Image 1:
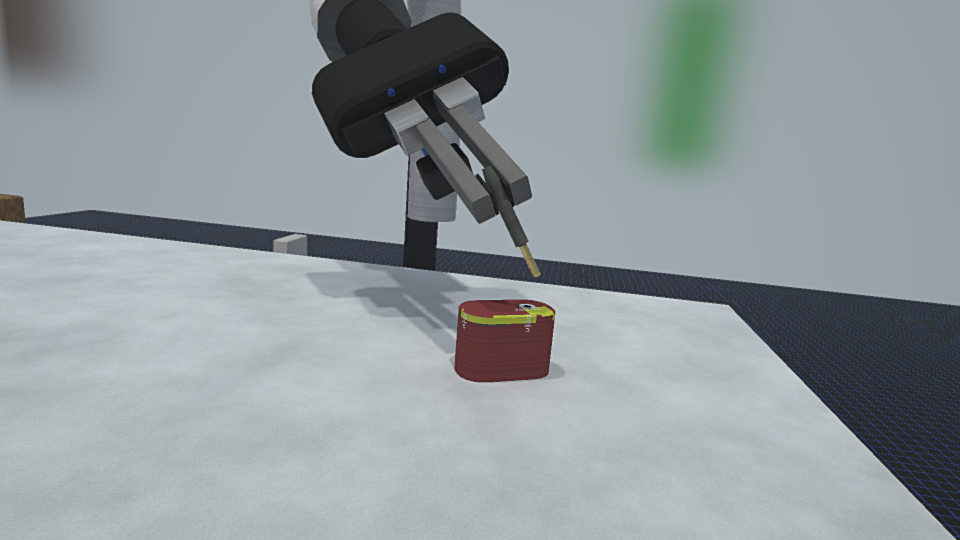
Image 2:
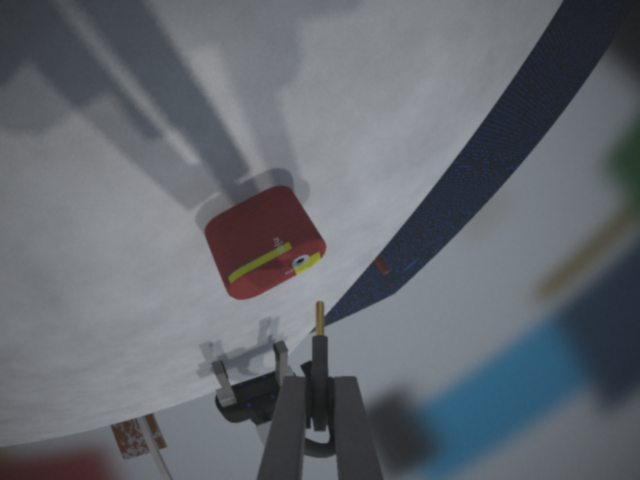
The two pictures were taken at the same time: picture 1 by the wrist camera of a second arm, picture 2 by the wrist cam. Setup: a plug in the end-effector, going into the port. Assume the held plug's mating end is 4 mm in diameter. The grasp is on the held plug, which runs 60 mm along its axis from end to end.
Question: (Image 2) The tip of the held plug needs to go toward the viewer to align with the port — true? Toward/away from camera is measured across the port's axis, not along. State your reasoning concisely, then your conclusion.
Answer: Image 2: leading end at (320, 301), port at (300, 260)
Image 1: leading end at (537, 276), port at (527, 306)
Let g be the gap along the axis, d the offset away from image 2's camera, and s the offset to the right in image 2
s ≈ -1.6 mm
In image 2 it looks 21.5 mm out along the axis: 0.92 g + 0.39 d = 21.5
In image 1 it looks 15.6 mm out along the axis: 0.96 g - 0.24 d + 0.13 s = 15.6
Solving: g = 19.0 mm, d = 10.2 mm
=> Yes
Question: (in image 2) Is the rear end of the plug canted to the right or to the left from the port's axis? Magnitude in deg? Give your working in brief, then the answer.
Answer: Leading end at (320, 301)
50 mm back along its center line: (320, 408)
If it were straight, that would be at (374, 393)
The difference has a component of 52.4 px to the left
At about 2.35 px/mm, that's 52.4 / 2.35 = 22.3 mm
Its rear end leans asin(22.3 / 50) = 26° that way, so its leading end points to the right
=> Left, 26°
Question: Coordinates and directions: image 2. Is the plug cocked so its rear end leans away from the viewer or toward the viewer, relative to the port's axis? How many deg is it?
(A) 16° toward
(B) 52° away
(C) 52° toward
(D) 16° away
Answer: A
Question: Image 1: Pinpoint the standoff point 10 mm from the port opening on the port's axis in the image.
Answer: (529, 288)
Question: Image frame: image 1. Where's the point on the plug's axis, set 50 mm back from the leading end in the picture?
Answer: (494, 185)
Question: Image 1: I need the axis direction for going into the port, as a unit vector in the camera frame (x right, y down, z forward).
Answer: [-0.08, 0.97, 0.23]
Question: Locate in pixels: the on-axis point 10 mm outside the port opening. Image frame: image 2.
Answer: (310, 278)
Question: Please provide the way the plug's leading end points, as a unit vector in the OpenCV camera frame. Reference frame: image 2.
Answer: [0.00, -0.79, 0.62]
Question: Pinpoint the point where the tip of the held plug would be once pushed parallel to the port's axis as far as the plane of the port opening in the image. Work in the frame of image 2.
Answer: (301, 269)
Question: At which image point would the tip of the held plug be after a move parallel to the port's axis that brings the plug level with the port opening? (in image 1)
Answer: (533, 312)
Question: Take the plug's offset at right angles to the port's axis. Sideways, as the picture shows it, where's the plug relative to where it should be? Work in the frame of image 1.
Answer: Too far right
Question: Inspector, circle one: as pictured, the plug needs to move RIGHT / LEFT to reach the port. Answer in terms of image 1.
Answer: Left
